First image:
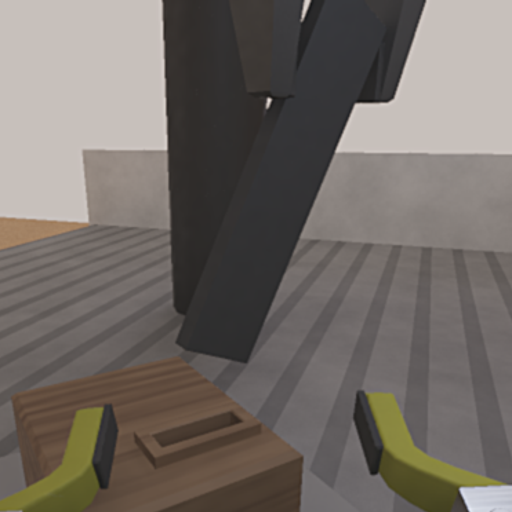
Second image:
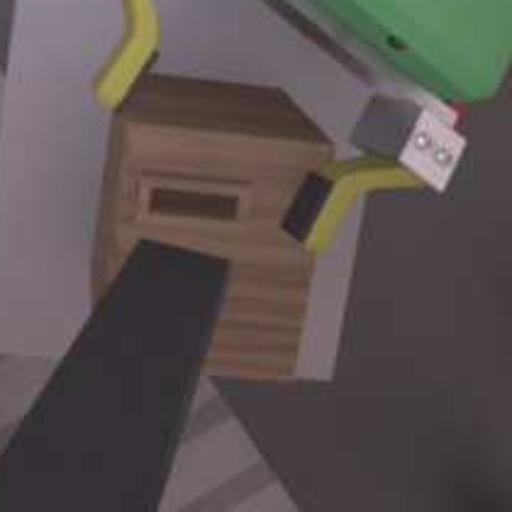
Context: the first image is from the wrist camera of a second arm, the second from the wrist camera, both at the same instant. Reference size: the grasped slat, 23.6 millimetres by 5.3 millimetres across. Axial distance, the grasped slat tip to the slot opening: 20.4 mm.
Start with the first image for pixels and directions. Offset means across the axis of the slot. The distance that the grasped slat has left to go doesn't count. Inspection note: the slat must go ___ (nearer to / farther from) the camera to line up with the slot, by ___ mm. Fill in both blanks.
Nearer to, 5.1 mm

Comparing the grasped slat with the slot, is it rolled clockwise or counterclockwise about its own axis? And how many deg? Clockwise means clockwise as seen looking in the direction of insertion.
7° counterclockwise

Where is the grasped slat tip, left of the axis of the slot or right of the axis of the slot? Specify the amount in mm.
4.3 mm right

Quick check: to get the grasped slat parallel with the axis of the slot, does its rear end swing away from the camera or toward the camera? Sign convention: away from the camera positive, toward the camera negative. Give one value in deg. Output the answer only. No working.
-12

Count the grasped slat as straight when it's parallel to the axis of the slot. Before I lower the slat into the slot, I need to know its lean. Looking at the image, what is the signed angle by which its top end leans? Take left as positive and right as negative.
-22°

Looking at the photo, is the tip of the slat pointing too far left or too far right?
It's pointing too far left.
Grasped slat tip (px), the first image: [212, 353]
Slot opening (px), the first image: [198, 427]
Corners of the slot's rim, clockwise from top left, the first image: [150, 433], [230, 409], [244, 420], [162, 446]
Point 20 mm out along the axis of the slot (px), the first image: [197, 363]
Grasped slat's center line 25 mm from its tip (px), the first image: [246, 270]
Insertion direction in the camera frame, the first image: [0.00, 0.93, 0.36]
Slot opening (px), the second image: [193, 205]
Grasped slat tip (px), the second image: [184, 258]
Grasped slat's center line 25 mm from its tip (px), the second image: [153, 322]
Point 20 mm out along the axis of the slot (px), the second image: [209, 250]
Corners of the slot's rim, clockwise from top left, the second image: [152, 188], [239, 197], [235, 222], [148, 213]
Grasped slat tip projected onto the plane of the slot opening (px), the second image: [171, 211]
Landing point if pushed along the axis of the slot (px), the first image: [213, 417]

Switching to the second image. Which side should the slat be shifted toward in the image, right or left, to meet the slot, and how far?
Right, 6.7 mm

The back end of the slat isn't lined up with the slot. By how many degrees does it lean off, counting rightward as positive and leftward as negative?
-23°

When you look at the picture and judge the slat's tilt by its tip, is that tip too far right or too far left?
The tip is too far right.
